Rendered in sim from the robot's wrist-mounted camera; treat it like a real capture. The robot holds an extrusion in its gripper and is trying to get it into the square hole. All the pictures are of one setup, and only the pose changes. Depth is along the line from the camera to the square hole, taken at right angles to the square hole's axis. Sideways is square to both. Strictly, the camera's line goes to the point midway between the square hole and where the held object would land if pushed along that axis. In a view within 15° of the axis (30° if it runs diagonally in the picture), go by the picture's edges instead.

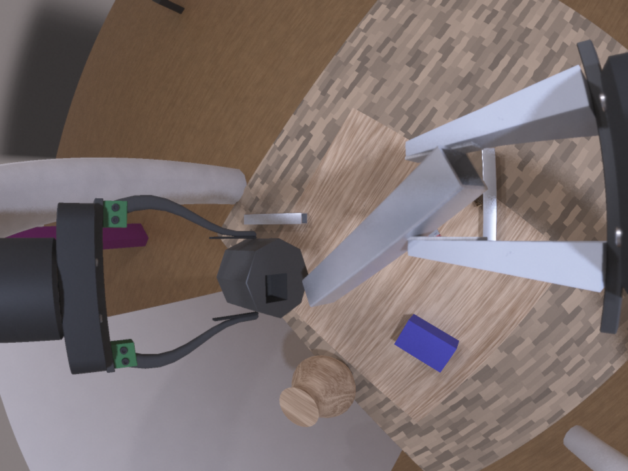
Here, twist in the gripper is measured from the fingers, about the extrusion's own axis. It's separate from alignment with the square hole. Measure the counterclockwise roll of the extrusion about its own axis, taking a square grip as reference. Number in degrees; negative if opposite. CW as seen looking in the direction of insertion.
5.1
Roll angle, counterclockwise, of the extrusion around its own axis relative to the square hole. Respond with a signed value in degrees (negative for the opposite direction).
0.0
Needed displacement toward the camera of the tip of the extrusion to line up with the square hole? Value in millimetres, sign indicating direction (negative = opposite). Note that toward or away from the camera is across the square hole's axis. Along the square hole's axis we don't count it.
10.7
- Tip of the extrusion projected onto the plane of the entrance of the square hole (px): (287,286)
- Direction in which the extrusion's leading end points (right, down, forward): [-0.40, 0.47, 0.79]

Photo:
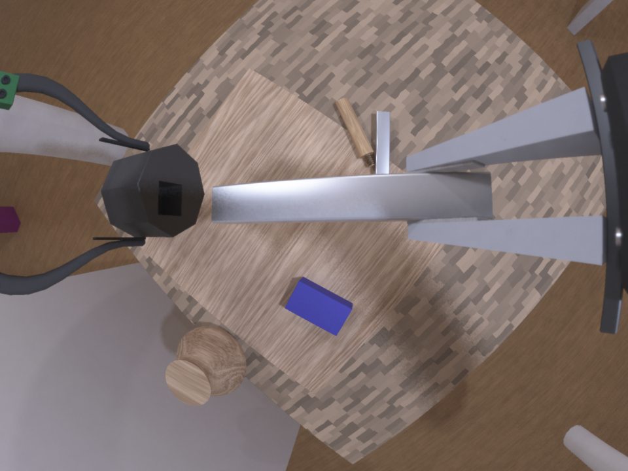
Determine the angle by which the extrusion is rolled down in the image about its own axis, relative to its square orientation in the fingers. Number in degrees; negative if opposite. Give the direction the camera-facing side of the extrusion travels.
0.0
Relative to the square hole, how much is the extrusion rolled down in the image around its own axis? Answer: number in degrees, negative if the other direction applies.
0.0
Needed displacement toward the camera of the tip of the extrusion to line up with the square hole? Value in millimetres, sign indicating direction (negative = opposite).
2.2
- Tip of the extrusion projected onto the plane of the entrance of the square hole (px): (173,209)
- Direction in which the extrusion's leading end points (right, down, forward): [-0.94, 0.00, 0.35]

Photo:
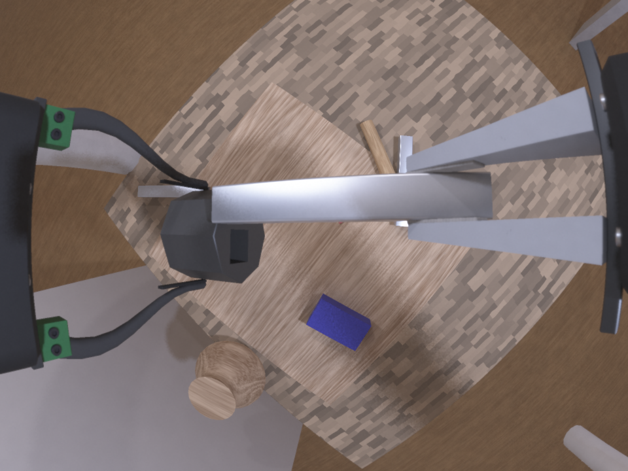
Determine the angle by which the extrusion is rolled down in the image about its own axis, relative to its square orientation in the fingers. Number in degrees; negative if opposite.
0.0
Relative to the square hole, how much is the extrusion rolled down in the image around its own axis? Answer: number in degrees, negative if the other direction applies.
0.0
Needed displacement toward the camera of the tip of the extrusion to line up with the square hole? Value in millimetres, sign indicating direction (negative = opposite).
-21.1
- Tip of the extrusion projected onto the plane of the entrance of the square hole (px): (220,205)
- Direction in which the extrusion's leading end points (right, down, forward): [-0.94, 0.00, 0.35]

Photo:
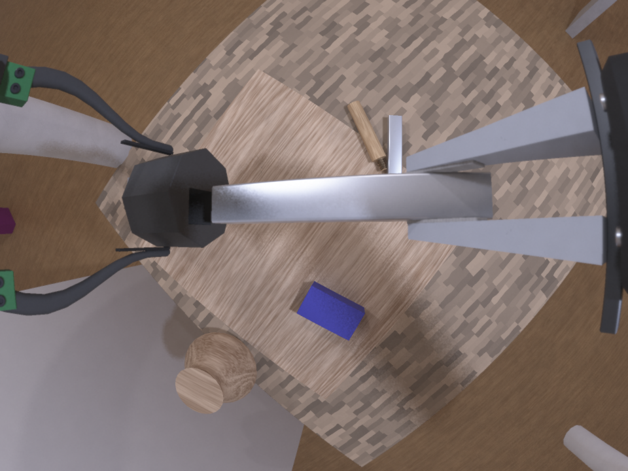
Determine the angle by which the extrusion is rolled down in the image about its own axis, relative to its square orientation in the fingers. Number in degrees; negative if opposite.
0.0
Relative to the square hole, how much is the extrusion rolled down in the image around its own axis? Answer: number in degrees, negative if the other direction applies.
0.0
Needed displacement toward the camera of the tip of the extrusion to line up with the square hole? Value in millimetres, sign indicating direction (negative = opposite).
0.0
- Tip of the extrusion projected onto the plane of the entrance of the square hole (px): (200,207)
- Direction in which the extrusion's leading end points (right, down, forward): [-0.94, 0.00, 0.35]

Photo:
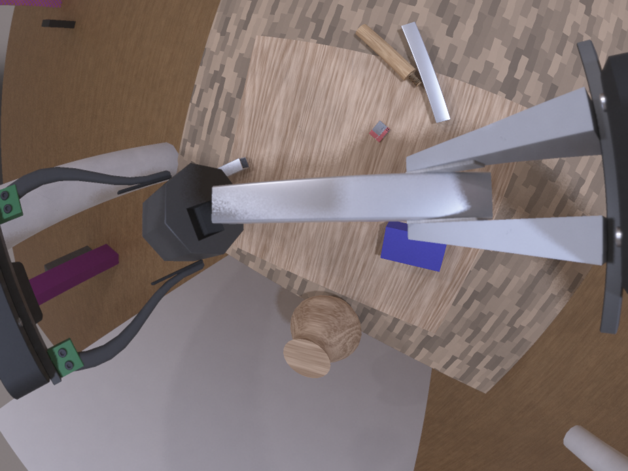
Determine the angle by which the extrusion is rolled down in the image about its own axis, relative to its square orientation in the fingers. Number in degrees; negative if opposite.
0.4
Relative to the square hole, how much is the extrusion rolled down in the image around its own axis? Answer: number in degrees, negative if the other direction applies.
-17.1
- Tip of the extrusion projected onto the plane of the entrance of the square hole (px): (205,213)
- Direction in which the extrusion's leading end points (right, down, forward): [-0.94, 0.00, 0.35]

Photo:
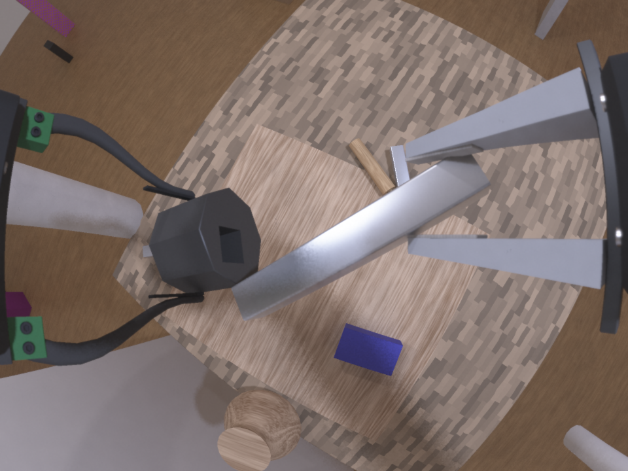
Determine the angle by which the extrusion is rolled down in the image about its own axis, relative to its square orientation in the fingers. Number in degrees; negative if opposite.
-5.5
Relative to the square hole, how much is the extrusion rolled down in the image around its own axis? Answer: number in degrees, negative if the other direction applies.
-0.1
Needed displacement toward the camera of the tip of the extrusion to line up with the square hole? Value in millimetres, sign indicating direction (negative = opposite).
-2.2
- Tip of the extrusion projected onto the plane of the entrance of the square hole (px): (241,303)
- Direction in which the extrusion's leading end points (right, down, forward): [-0.80, 0.49, 0.36]
